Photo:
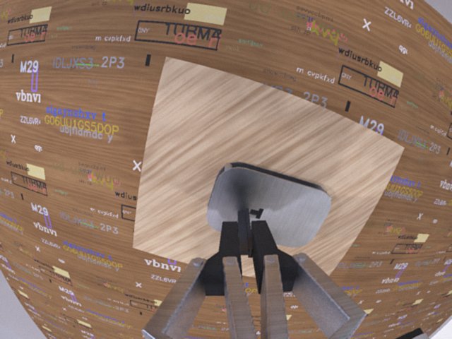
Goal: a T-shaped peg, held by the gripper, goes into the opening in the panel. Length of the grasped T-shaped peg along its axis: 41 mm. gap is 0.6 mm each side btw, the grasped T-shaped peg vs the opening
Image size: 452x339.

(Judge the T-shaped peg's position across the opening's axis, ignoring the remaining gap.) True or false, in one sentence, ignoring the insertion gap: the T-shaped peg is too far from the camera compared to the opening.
False, it is not too far from the camera.

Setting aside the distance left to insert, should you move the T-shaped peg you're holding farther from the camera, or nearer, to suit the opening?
Farther

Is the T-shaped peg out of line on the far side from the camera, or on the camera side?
On the camera side, 2.2 mm.

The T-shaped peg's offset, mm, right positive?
-9.1 mm

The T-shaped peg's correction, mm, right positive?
9.1 mm

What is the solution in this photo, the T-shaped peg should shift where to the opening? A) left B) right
B

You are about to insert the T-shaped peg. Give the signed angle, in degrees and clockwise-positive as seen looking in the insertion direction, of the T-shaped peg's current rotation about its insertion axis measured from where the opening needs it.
-18°

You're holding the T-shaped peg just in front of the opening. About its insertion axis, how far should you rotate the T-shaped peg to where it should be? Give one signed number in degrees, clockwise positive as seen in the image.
+18°

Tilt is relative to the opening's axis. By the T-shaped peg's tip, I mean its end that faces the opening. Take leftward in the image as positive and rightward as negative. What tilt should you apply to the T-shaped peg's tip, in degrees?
2°

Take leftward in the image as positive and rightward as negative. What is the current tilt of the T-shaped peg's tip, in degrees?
-2°

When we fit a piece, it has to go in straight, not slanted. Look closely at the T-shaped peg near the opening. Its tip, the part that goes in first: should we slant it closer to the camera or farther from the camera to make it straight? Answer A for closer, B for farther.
B

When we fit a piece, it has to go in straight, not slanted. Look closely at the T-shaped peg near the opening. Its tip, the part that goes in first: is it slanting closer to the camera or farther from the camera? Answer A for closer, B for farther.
A

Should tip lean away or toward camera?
away
